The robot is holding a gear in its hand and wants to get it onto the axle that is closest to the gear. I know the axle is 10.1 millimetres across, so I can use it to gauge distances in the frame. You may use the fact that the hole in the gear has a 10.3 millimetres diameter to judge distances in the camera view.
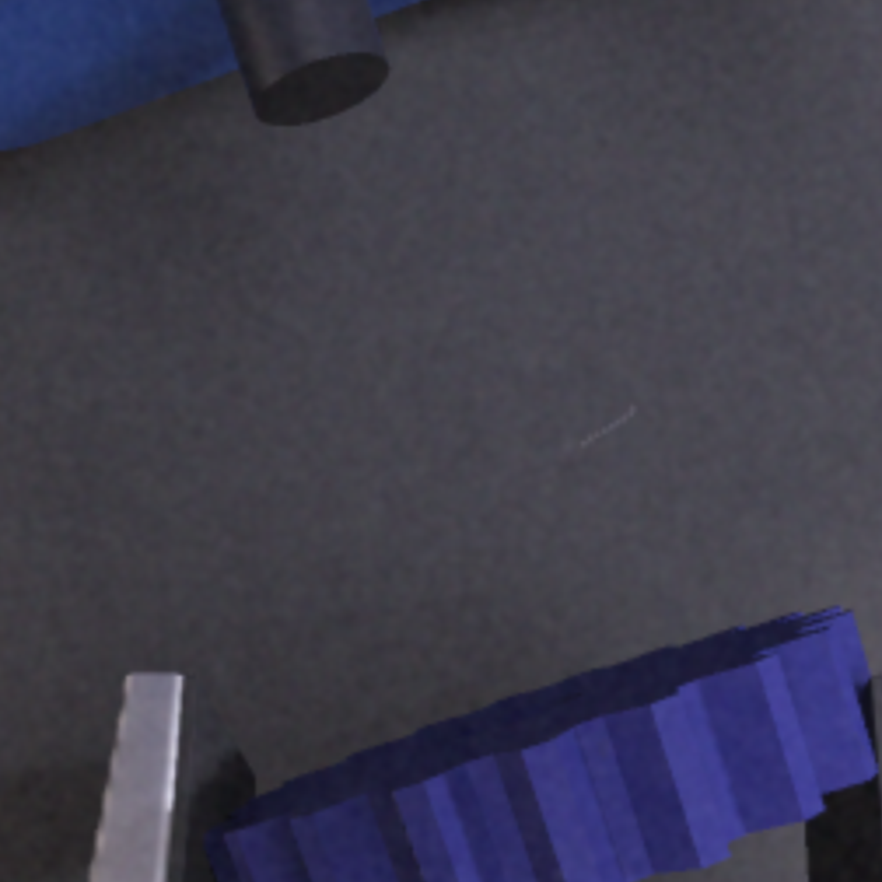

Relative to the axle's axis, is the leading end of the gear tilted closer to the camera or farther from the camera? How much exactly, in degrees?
0.0°
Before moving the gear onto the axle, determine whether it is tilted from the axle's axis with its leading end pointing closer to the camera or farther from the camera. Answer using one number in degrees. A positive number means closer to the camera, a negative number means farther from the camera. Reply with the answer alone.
0.0
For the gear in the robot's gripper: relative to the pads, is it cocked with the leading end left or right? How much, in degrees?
Left, 18.7°
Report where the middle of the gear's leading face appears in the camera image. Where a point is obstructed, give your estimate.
[518, 715]
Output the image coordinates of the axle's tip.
[322, 90]
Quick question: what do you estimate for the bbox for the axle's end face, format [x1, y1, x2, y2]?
[254, 52, 389, 126]
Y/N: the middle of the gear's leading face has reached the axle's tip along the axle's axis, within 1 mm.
No
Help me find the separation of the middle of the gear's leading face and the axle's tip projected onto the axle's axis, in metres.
0.0460 m
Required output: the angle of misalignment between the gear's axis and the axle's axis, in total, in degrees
0.0°
